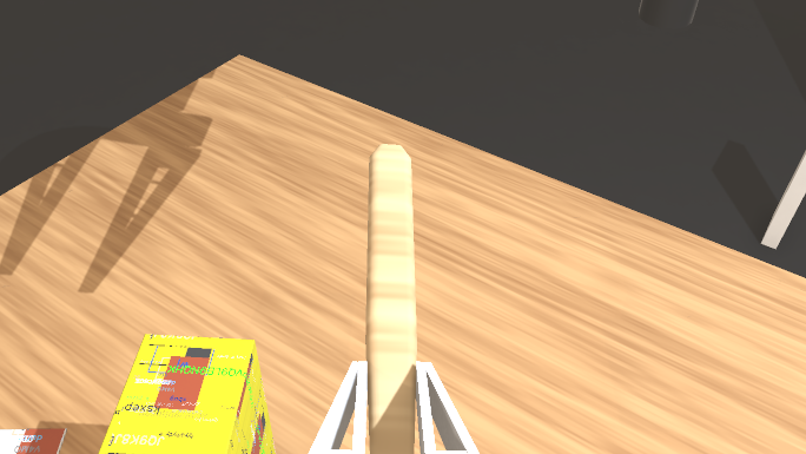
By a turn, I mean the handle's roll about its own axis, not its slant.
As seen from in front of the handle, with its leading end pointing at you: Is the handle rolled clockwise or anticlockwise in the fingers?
Anticlockwise
